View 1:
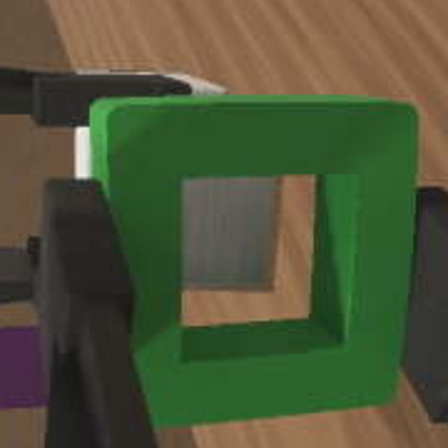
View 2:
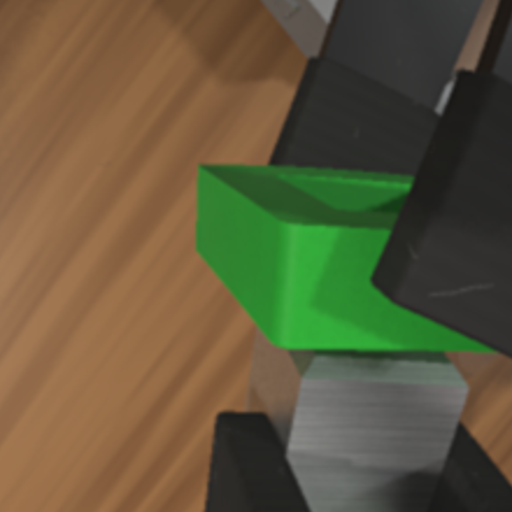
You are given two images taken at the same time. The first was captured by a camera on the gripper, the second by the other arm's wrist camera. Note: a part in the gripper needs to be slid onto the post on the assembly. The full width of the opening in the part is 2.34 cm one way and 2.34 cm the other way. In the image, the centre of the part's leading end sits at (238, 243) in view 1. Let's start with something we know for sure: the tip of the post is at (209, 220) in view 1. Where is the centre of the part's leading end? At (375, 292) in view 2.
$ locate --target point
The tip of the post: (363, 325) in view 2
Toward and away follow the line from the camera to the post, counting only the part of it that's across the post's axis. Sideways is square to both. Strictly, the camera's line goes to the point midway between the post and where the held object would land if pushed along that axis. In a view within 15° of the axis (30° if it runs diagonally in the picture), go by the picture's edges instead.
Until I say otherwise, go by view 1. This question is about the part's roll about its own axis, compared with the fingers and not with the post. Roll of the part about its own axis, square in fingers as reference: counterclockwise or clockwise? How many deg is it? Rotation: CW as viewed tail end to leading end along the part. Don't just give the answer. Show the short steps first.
Across its leading end, its midline runs from (232, 380) to (238, 94)
Square in the fingers, that would run from (225, 381) to (246, 95)
So it's rolled about 3° counterclockwise
Answer: Counterclockwise, 3°

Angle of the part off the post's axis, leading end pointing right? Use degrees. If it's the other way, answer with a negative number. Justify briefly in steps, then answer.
Leading end at (238, 243)
10 mm back along its center line: (262, 262)
If it were straight, that would be at (255, 264)
The difference has a component of 7.4 px right
At about 7.36 px/mm, that's 7.4 / 7.36 = 1.0 mm
Its tail end leans asin(1.0 / 10) = 6° that way, so its leading end points left
Answer: -6

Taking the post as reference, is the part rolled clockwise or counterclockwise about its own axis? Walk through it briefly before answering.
Across its leading end, its midline runs from (232, 380) to (238, 94)
Matched to the post, that would run from (225, 381) to (246, 95)
So it's rolled about 3° counterclockwise
Answer: Counterclockwise

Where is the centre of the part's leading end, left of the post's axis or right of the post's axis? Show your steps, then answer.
Leading end at (238, 243), post at (209, 220)
Gap along the axis ≈ 3.4 mm
Pushed straight on, it lands at (232, 237)
Its miss has a component of 25.2 px right
Scale that way ≈ 6.72 px/mm
Offset = 25.2 / 6.72 = 3.8 mm
Answer: Right

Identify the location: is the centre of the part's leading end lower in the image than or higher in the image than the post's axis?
Lower
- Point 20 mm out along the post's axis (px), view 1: (240, 260)
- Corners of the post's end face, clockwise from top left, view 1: (148, 154), (275, 159), (265, 283), (142, 281)
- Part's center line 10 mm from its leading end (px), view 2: (383, 219)
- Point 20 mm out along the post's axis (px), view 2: (390, 178)
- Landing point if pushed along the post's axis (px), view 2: (370, 314)
